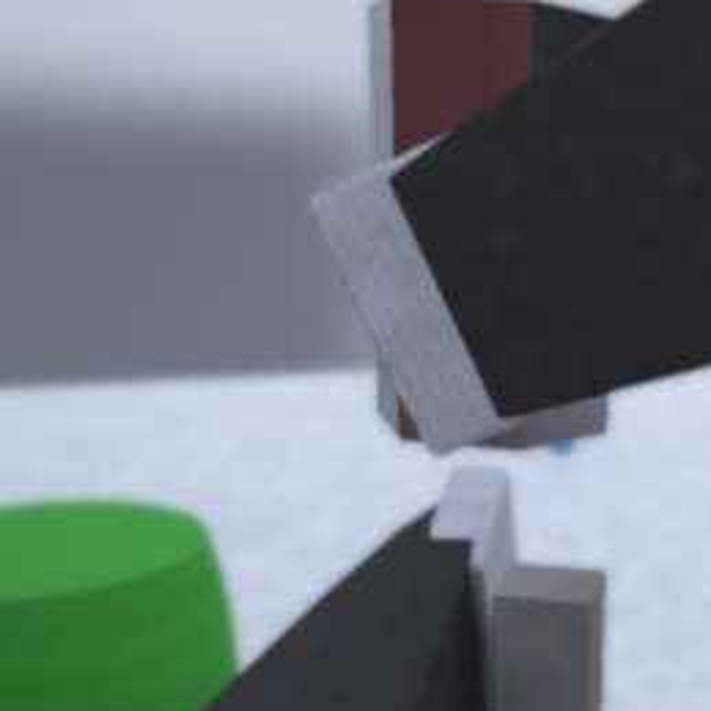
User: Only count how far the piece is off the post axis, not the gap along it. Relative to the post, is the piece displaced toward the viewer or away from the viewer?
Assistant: Toward the viewer
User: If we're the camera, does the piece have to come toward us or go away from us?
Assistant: away from us
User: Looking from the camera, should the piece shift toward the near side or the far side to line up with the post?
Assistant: Far side
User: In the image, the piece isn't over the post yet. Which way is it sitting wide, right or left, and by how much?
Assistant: Left, 5.3 mm
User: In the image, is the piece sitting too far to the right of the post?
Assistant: No
